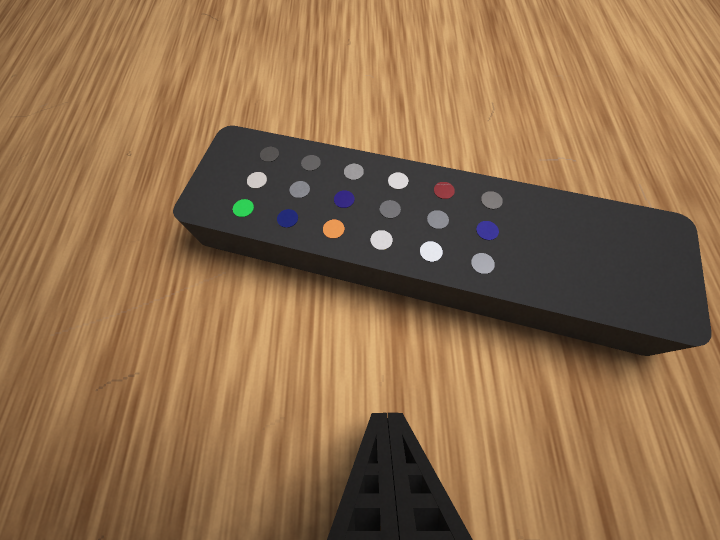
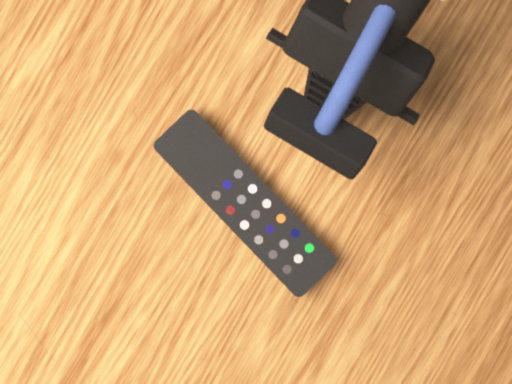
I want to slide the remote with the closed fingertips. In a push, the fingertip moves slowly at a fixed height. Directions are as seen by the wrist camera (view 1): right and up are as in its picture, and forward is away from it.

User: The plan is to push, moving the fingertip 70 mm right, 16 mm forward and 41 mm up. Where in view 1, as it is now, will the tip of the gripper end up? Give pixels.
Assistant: (598, 276)

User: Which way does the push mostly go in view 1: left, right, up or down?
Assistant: right

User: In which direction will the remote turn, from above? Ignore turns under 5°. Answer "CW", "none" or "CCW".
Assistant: CCW
